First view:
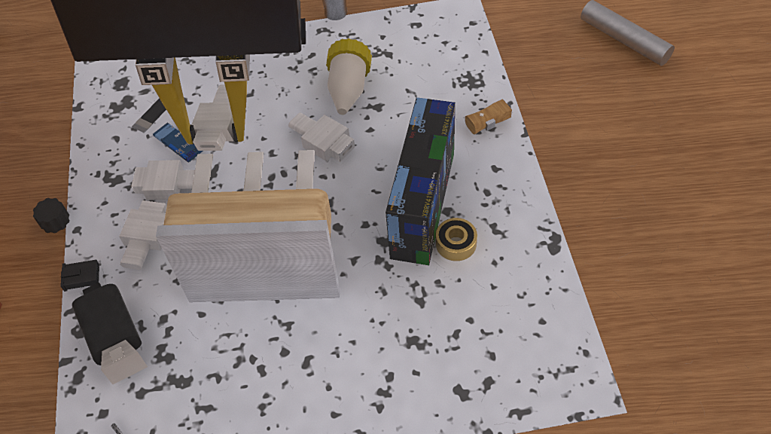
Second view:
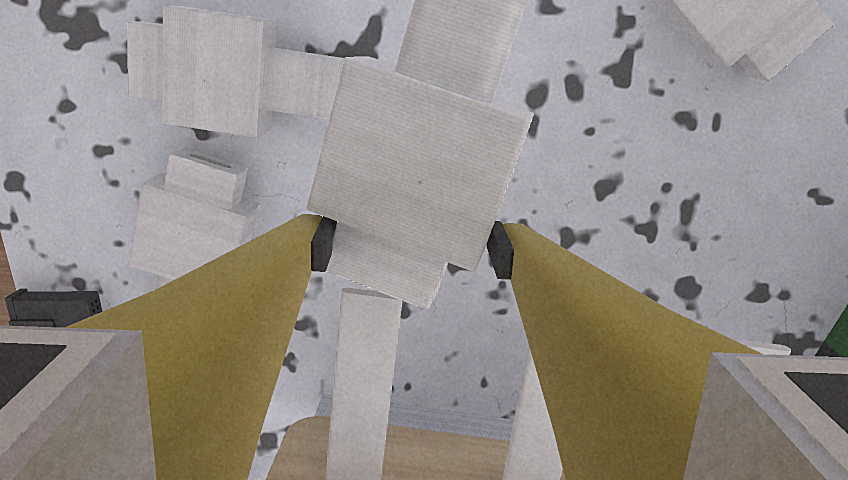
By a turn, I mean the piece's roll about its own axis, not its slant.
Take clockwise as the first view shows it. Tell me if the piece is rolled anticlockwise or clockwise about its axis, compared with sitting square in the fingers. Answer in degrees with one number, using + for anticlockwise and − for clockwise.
+13

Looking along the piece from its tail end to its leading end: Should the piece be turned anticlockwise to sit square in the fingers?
Yes

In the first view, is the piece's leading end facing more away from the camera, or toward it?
Toward

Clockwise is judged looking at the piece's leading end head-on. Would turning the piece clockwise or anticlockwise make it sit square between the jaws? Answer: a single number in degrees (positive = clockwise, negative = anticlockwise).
+13
